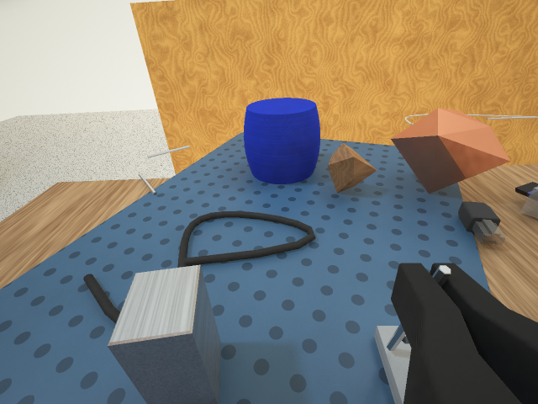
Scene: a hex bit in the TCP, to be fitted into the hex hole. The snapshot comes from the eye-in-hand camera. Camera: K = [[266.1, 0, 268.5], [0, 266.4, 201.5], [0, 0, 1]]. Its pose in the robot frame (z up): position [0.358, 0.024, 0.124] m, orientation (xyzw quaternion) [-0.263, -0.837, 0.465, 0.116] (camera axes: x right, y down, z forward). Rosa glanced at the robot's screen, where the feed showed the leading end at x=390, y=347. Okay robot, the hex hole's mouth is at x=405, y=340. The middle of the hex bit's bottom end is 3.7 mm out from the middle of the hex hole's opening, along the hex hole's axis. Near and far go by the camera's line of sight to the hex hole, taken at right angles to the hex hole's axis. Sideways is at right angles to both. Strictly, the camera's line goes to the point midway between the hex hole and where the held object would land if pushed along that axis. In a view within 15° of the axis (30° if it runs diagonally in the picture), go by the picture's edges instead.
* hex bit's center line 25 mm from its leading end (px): x=411, y=317
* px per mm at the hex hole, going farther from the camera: 1.9
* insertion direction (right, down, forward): [0.05, 0.84, 0.54]
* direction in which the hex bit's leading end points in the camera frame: [0.00, 0.77, 0.64]
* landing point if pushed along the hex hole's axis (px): x=388, y=352
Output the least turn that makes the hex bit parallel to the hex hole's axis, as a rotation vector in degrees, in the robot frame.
[8, -2, 0]
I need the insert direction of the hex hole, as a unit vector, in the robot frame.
[0.00, 0.00, -1.00]
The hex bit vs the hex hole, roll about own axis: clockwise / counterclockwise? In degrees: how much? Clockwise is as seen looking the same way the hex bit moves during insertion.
Can't tell exactly from this view: probably between 26° clockwise and 10° counterclockwise. A closer look or another angle would help.
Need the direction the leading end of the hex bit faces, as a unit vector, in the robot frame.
[-0.03, -0.13, -0.99]
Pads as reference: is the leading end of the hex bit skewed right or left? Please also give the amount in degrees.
0°
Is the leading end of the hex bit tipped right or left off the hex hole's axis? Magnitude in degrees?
7° left
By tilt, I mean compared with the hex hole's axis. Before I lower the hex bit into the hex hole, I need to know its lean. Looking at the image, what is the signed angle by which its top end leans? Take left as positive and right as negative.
-7°
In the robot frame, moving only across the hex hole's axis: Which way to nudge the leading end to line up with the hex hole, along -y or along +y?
+y
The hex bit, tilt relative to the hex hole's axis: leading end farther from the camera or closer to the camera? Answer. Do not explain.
farther
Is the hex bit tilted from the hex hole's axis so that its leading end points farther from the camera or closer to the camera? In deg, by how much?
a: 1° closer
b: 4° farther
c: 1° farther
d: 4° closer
b
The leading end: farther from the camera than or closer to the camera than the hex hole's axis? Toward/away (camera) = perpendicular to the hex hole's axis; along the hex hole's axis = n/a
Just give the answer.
closer
